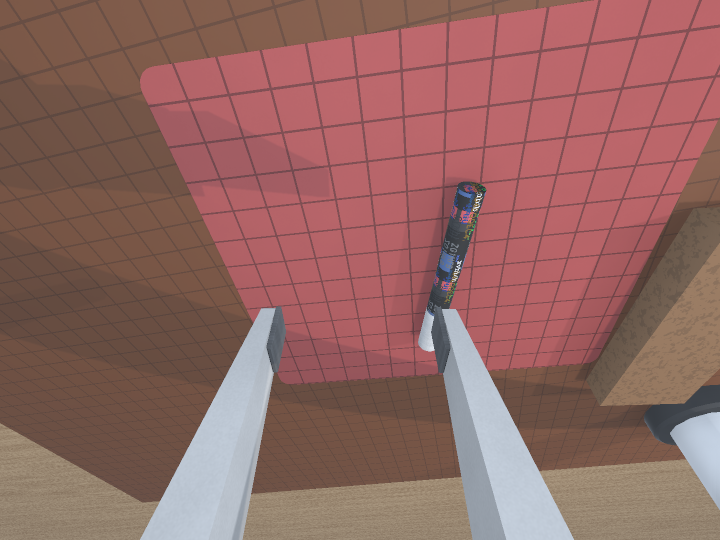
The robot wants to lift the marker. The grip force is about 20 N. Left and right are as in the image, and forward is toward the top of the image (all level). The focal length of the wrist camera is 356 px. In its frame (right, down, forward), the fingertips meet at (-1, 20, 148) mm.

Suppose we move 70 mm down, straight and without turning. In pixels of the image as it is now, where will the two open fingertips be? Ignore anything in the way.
(304, 226) and (414, 226)

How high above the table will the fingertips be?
23 mm

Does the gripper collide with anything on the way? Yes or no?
No

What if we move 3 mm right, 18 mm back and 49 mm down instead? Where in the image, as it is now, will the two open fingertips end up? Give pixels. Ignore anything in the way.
(307, 273) and (419, 274)

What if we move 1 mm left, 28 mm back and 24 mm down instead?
(296, 320) and (416, 321)

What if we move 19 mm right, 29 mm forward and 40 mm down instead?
(332, 209) and (471, 210)

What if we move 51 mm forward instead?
(262, 212) and (454, 213)

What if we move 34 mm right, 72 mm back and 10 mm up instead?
(364, 425) and (482, 425)

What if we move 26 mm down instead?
(292, 277) and (424, 278)

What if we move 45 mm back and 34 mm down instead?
(304, 327) and (413, 327)

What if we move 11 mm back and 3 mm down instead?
(288, 330) and (428, 331)
